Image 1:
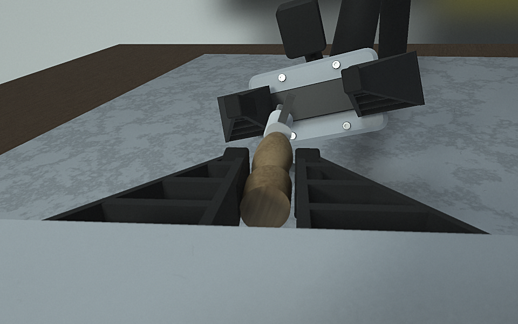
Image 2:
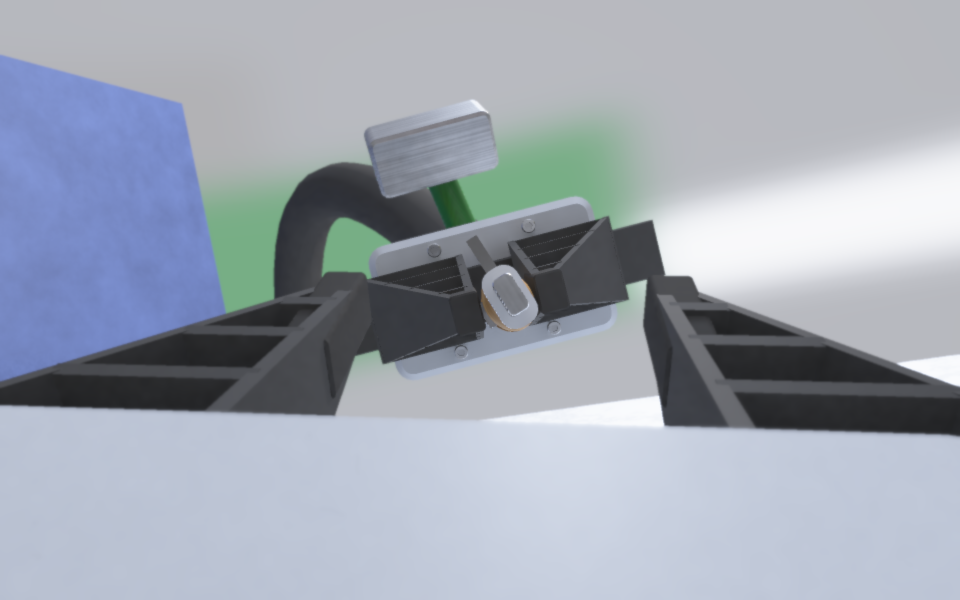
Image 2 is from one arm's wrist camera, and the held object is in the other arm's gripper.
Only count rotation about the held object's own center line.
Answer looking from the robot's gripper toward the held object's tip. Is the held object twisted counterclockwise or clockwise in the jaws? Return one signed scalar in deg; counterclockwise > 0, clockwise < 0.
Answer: -18

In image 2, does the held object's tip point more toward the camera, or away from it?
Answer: Toward

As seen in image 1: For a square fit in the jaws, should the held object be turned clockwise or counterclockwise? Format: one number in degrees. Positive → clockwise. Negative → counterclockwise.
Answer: -18
